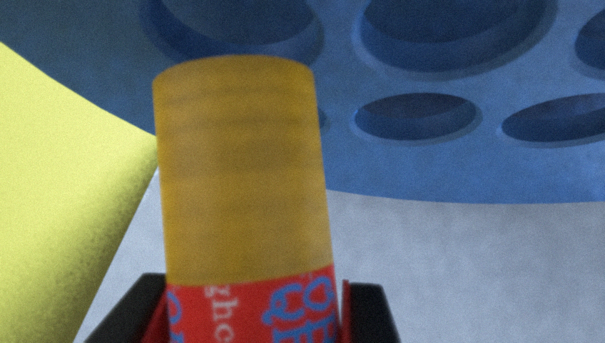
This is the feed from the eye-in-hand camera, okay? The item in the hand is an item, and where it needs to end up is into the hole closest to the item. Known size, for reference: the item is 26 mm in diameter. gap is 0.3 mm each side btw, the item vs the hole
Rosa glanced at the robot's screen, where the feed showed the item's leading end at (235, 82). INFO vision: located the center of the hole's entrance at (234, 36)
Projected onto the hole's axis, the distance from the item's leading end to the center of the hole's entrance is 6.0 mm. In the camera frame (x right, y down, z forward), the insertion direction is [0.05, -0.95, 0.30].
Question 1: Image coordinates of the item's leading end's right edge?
(311, 79)
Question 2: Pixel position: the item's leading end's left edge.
(153, 85)
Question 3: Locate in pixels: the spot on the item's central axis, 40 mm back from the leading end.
(257, 330)
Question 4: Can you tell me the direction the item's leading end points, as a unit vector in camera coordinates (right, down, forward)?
[-0.10, -0.99, 0.09]
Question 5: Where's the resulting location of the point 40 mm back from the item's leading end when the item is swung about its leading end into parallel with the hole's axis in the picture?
(206, 342)
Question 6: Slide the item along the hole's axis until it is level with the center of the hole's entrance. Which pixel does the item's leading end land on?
(238, 51)
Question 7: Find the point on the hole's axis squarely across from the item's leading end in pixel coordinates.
(230, 69)
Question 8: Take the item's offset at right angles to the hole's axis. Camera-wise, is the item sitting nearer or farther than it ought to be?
farther
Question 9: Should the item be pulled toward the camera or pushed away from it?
pulled
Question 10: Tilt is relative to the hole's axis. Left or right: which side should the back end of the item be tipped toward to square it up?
Left
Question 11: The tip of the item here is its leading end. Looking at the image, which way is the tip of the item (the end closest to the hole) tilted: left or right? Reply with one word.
left
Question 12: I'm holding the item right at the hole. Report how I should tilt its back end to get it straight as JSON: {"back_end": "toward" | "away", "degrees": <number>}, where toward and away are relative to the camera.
{"back_end": "toward", "degrees": 10}
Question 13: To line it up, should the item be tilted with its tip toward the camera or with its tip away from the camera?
Tilt it 10° with its tip away from the camera.
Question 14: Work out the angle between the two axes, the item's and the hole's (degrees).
15°
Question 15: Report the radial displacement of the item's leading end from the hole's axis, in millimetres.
4.1 mm
